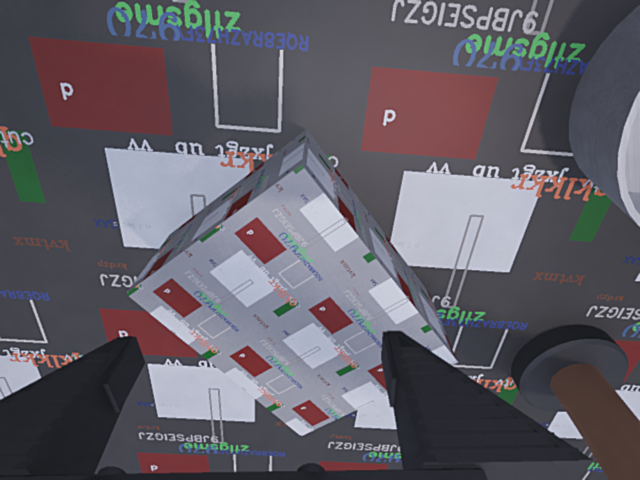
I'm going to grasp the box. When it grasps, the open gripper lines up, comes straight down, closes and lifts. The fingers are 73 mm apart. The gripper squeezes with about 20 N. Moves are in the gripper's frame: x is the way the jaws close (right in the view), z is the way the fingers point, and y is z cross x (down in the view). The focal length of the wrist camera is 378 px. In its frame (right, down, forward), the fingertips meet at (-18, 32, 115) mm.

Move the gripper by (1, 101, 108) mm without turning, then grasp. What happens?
A finger hits the box on the way in.

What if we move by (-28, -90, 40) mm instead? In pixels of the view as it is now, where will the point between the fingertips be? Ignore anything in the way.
(148, 7)

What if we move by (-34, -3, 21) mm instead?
(172, 298)

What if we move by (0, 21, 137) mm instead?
(293, 216)

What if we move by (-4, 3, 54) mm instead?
(270, 261)
